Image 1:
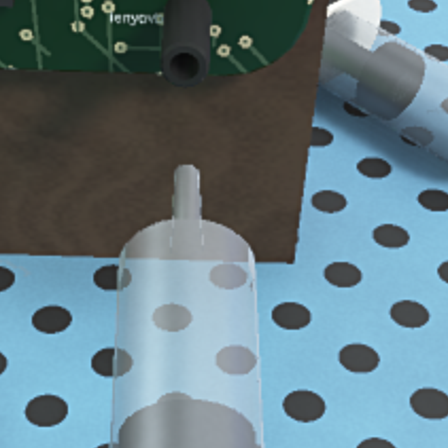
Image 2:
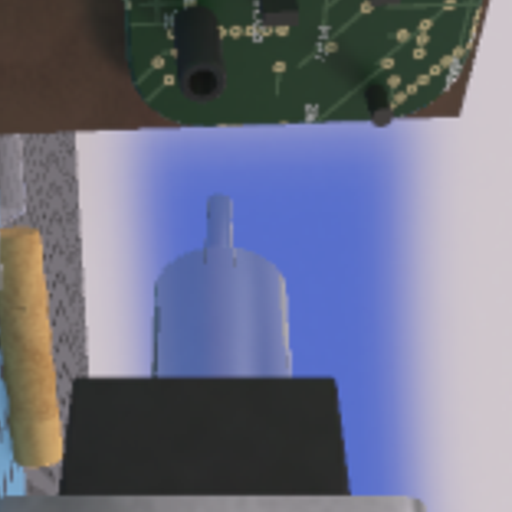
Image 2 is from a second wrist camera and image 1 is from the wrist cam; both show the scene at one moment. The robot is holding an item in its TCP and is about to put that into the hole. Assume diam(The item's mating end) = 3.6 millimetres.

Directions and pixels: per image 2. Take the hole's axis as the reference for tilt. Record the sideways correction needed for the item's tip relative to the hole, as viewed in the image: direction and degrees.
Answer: Left, 5°
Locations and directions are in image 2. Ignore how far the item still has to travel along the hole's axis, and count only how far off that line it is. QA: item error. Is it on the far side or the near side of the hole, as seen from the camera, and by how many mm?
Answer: Far side, 1.0 mm
